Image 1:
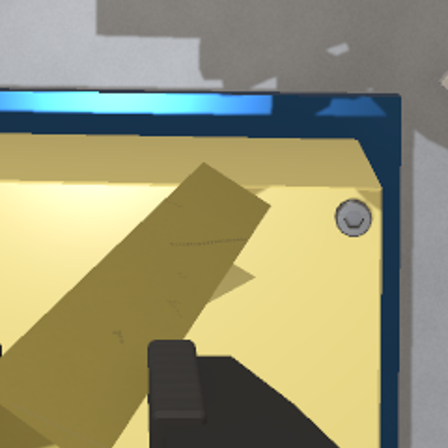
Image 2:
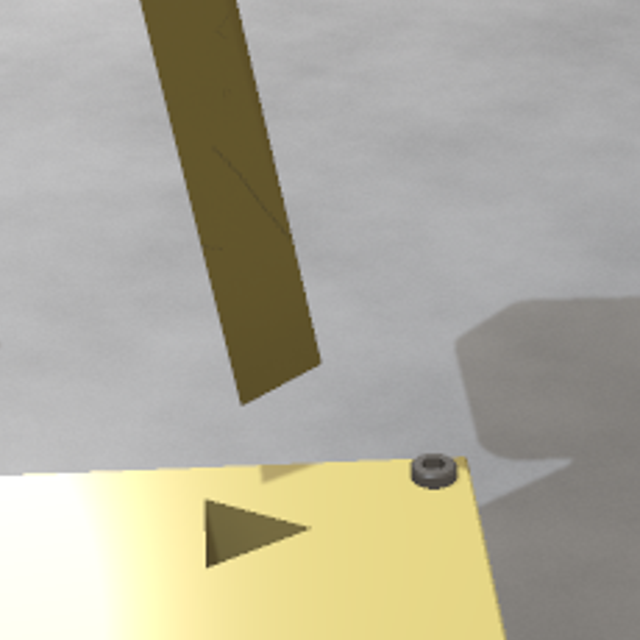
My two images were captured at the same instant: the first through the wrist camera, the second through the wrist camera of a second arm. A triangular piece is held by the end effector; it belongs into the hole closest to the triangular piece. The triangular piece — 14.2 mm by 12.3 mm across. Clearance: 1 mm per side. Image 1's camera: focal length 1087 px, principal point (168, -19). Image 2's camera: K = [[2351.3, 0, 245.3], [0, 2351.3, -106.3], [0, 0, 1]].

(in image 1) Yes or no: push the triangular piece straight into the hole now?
No. Swing the triangular piece's back end 10.4 deg right and 2.0 deg up in the image, pivoting on its leading end. Move the triangular piece 4.8 mm left and 17.7 mm down in the image. Then guide it straight in.
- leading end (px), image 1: (225, 202)
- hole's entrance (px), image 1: (203, 275)
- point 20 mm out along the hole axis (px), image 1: (197, 310)
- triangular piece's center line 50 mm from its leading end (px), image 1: (147, 298)
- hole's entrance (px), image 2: (241, 531)
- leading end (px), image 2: (267, 375)
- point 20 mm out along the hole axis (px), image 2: (236, 405)
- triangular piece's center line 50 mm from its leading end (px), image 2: (192, 69)
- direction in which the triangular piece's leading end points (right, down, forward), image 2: [0.21, 0.92, 0.34]
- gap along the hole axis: 14.6 mm
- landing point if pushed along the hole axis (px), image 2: (270, 462)
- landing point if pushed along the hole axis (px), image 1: (228, 184)
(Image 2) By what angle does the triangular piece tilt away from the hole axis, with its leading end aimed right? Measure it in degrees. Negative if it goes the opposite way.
10.4
